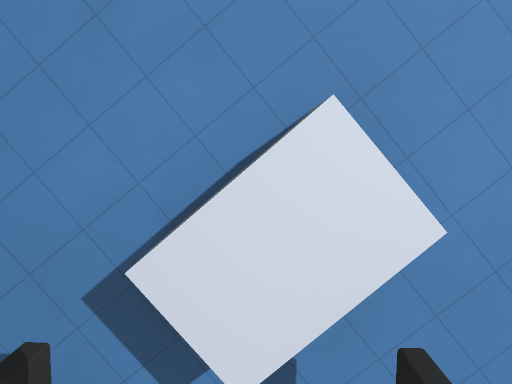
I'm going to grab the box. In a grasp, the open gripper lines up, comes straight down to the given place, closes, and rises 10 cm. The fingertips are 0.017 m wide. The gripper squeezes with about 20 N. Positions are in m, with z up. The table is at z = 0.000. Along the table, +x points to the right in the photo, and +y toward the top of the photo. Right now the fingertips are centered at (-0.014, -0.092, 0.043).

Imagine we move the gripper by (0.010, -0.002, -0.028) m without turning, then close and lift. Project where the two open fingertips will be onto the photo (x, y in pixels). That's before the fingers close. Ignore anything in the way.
(118, 336) and (398, 341)

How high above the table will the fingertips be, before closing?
0.015 m

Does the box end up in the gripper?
No

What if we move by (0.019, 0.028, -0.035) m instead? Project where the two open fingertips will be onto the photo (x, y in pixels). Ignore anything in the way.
(143, 251) and (417, 255)

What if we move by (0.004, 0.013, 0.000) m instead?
(64, 330) and (411, 335)
